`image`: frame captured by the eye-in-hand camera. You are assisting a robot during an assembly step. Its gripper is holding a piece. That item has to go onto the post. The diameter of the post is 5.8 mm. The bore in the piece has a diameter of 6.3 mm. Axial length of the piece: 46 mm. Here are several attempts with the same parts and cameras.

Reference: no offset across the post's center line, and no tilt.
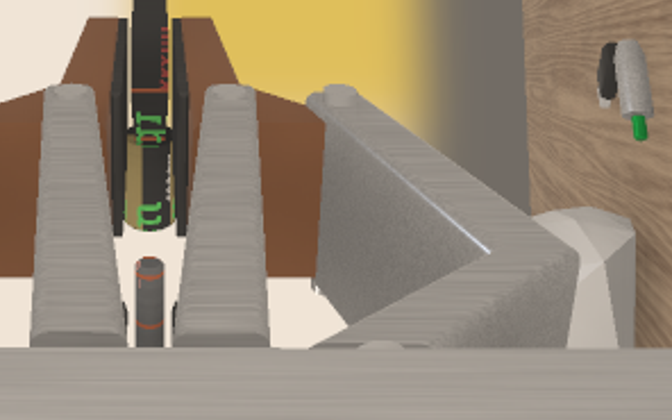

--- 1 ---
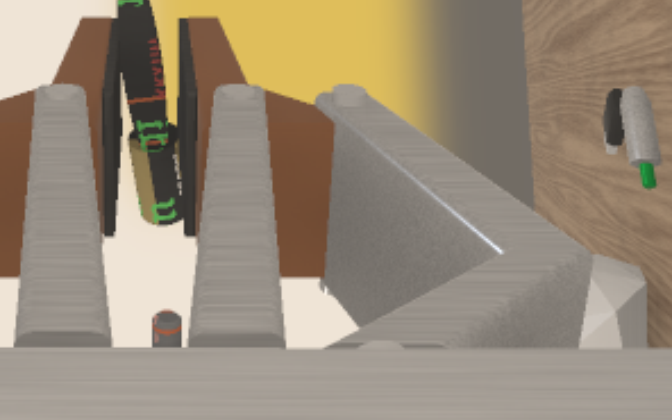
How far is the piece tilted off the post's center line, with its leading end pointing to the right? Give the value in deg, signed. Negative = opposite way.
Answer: 8

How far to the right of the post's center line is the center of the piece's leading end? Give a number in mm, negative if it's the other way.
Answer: -0.4

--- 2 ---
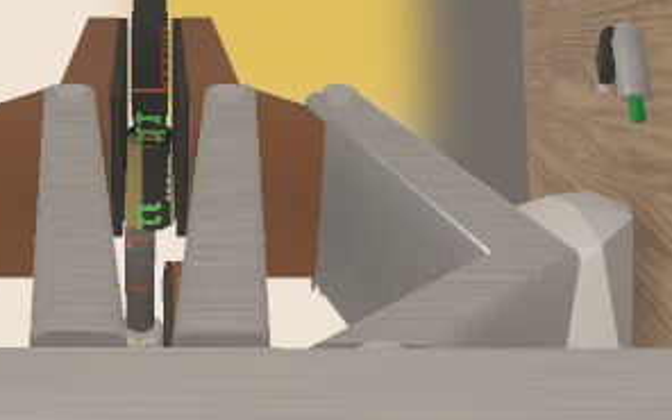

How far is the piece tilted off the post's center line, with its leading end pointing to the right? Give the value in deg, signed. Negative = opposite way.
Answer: 0

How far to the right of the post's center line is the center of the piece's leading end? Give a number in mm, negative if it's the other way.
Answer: 1.9

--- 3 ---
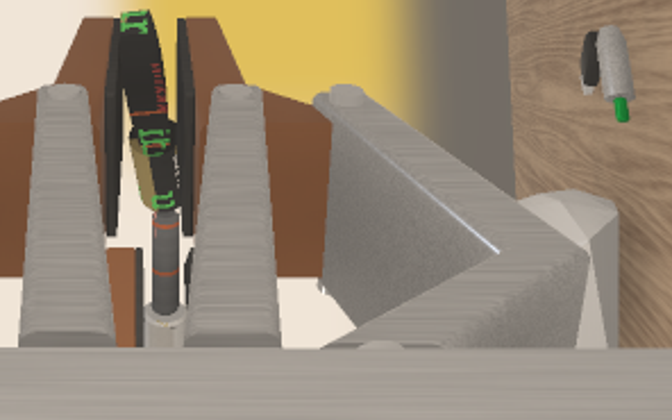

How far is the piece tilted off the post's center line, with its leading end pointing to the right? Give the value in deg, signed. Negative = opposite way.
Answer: 6

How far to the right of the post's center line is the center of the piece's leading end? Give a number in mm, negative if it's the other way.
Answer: -0.3

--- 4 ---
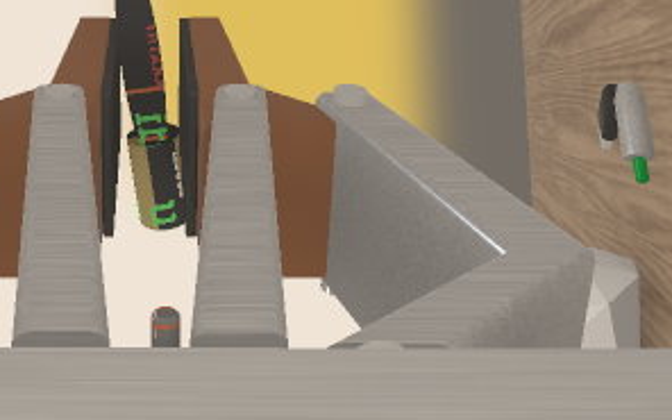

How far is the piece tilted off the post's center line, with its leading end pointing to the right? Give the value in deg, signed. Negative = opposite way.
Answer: 8

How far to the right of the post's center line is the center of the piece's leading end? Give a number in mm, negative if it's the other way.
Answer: -0.1
